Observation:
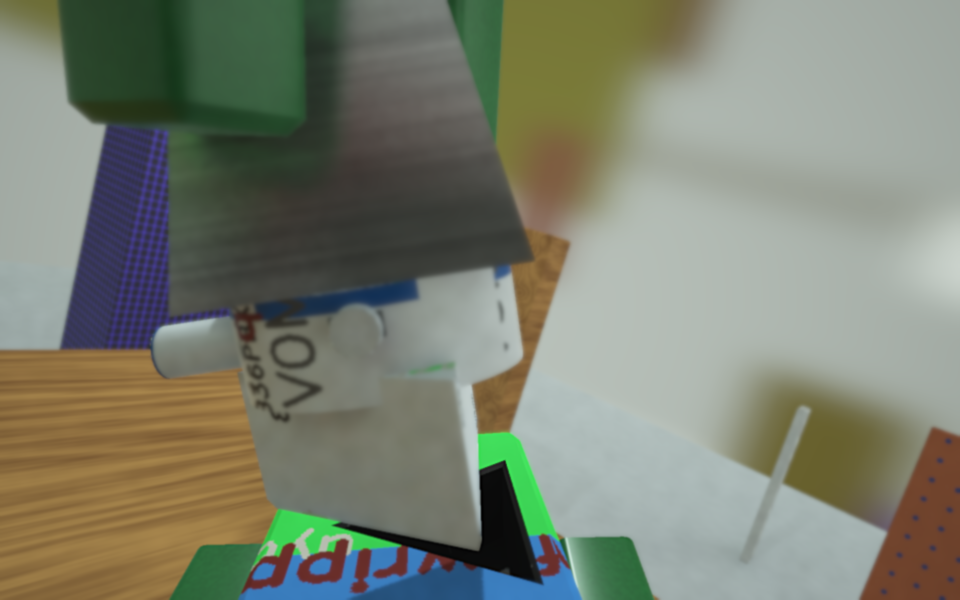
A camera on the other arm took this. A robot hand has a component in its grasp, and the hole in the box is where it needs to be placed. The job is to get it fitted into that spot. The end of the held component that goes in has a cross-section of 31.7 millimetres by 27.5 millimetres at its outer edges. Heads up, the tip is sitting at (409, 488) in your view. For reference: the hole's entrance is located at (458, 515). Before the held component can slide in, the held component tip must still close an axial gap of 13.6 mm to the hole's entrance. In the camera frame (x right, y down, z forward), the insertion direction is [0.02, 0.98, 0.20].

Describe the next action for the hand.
Swing the component's tail end 7° to the right and 2° nearer to the camera, pivoting on its tip. Roll it 5° anticlockwise, as seen from its tail end. Move the component 6.8 mm to the right and 14.5 mm further from the camera. Then slide it straight in.
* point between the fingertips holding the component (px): (345, 145)
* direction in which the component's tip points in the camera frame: [0.15, 0.97, 0.18]
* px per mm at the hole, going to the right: 6.3
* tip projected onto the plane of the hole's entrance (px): (414, 581)
